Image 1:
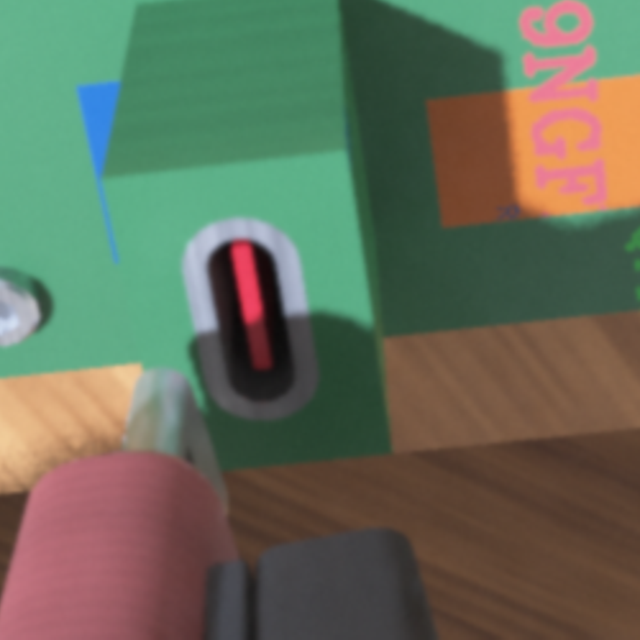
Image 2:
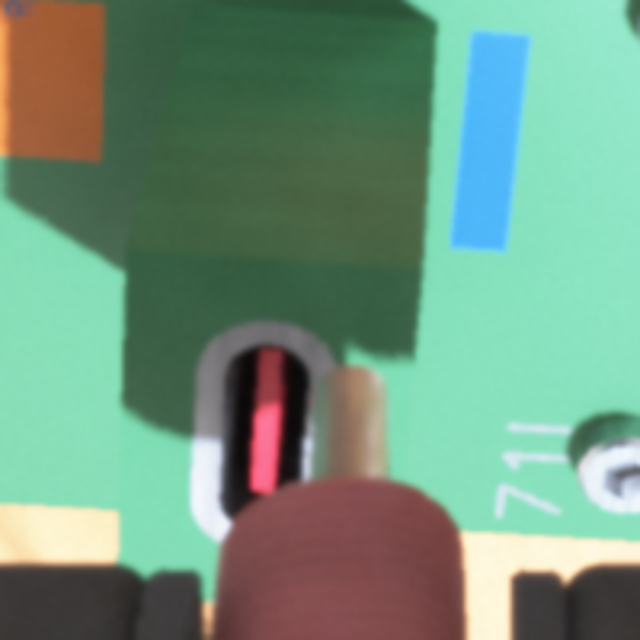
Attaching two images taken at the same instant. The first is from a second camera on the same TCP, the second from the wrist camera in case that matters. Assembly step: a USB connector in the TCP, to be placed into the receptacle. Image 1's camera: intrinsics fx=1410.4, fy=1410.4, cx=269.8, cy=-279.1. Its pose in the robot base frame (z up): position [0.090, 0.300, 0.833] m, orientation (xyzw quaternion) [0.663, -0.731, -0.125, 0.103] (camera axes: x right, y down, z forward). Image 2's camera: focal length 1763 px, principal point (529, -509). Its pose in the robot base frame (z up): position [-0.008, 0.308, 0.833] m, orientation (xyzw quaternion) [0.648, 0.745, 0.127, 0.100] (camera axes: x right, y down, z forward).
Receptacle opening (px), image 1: (251, 321)
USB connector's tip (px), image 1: (182, 440)
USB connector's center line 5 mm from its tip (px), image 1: (166, 544)
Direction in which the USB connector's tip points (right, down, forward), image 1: [0.07, -0.32, 0.94]
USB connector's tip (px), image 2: (353, 453)
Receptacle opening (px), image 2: (263, 439)
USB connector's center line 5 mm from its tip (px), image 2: (349, 587)
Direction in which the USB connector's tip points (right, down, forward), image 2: [-0.07, -0.32, 0.94]
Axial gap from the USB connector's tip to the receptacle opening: 3 mm
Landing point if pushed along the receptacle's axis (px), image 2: (360, 380)
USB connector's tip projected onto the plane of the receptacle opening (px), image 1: (187, 383)
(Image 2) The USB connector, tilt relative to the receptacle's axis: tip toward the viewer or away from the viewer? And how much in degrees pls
0 deg
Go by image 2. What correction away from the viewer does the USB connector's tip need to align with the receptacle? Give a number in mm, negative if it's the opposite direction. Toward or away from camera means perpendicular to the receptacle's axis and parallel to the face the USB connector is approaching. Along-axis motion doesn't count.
+3
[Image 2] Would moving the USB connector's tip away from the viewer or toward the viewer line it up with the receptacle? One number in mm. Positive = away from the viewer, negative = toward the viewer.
+3
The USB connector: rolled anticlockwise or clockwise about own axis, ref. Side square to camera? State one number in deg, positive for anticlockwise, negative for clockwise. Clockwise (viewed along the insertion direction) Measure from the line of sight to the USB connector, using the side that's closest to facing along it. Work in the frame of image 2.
+3
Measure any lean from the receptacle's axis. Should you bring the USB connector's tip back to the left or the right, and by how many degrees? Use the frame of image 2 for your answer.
The right, 3°
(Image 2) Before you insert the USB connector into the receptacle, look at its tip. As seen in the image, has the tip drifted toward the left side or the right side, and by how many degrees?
The left side, 3 degrees
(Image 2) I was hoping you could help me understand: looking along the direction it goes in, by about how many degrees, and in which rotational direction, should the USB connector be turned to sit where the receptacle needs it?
6° clockwise
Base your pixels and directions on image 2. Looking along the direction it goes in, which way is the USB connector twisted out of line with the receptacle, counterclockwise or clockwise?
It's twisted 6° counterclockwise out of line.
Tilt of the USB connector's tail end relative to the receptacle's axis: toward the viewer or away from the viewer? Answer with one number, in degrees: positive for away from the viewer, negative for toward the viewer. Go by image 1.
+1
